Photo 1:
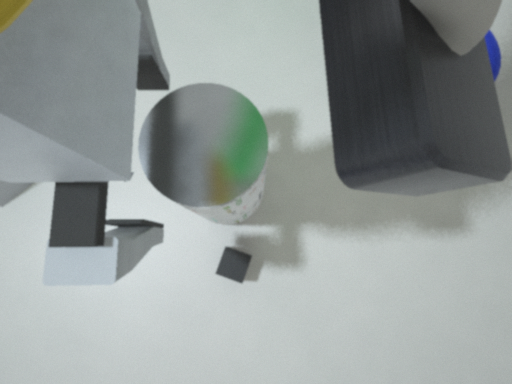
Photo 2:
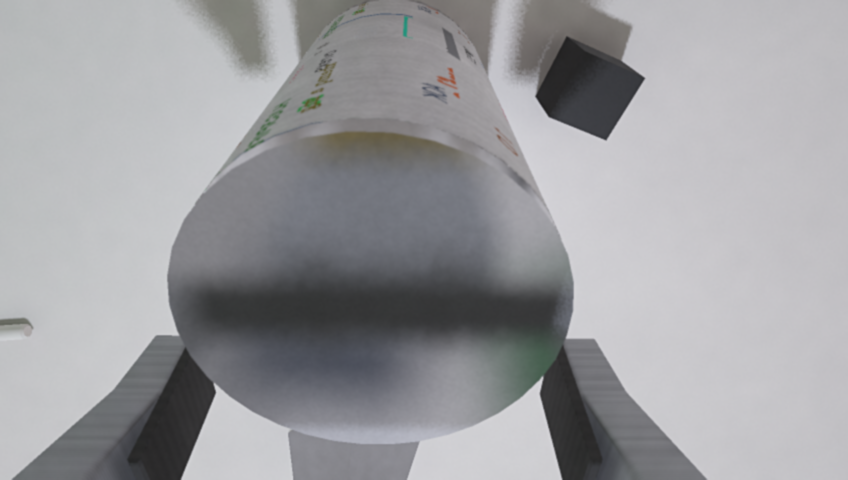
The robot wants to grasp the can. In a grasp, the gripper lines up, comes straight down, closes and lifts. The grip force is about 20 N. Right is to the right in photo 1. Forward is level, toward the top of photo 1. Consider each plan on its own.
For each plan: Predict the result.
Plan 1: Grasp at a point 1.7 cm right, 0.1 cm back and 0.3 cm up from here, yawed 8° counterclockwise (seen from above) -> It's held firmly, and lifts cleanly.
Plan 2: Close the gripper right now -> It slips out as the fingers close.
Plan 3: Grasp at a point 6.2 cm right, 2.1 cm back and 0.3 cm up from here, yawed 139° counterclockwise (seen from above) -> It slips out as the fingers close.
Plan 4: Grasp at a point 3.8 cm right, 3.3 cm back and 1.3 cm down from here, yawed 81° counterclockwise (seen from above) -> It slips out as the fingers close.
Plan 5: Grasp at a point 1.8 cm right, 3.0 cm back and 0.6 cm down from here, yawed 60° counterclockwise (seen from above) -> It slips out as the fingers close.
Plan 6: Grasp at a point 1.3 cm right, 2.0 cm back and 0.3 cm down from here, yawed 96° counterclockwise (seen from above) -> A finger hits the can on the way in.
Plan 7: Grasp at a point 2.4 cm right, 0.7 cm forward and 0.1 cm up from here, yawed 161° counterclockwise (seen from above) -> It's held firmly, and lifts cleanly.
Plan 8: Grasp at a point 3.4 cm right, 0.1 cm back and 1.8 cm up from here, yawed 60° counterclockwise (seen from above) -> It's held firmly, and lifts cleanly.
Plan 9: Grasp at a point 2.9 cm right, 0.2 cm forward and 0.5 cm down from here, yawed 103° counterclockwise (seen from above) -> It's held firmly, and lifts cleanly.
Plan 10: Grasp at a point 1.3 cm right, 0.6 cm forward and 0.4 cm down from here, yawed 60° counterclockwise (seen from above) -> A finger hits the can on the way in.
